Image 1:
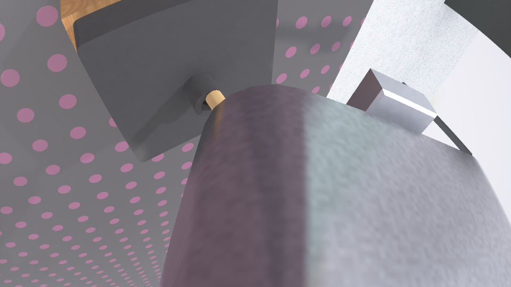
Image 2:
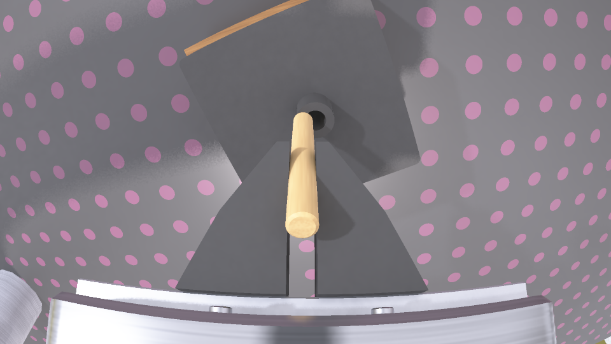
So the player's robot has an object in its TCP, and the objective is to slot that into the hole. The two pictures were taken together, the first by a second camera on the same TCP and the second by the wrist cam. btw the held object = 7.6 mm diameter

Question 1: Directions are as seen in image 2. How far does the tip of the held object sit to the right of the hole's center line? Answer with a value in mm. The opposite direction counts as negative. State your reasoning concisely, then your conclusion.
Tip at (303, 120), hole at (315, 120)
Gap along the axis ≈ 0.2 mm
Pushed straight in, it lands at (303, 120)
Its miss has a component of 12.2 px left
Scale that way ≈ 2.54 px/mm
Offset = 12.2 / 2.54 = 4.8 mm
So: -4.8
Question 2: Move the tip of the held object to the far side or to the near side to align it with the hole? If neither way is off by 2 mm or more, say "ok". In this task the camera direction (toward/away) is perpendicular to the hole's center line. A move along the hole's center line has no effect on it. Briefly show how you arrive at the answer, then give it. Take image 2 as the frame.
Image 2: tip at (303, 120), hole at (315, 120)
Image 1: tip at (212, 95), hole at (209, 103)
Let g be the gap along the axis, d the offset away from image 2's camera, and s the offset to the right in image 2
s ≈ -4.8 mm
In image 2 it looks -0.4 mm out along the axis: 0.35 g + 0.94 d + 0.05 s = -0.4
In image 1 it looks -2.2 mm out along the axis: 0.78 g - 0.36 d + 0.5 s = -2.2
Solving: g = 0.2 mm, d = -0.2 mm
So: ok
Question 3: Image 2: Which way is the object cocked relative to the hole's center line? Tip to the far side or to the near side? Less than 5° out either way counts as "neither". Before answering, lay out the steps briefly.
If it were straight, the object would be seen about 20° from end-on
It's seen about 20° from end-on
Its rear end leans 20 - 20 = 0°
So: neither
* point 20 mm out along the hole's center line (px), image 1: (231, 135)
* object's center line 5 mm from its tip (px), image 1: (217, 103)
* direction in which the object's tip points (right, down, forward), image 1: [-0.52, -0.72, 0.45]
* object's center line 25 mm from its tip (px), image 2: (302, 147)
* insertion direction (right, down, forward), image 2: [0.00, -0.48, 0.88]
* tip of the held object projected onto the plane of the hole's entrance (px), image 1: (212, 95)
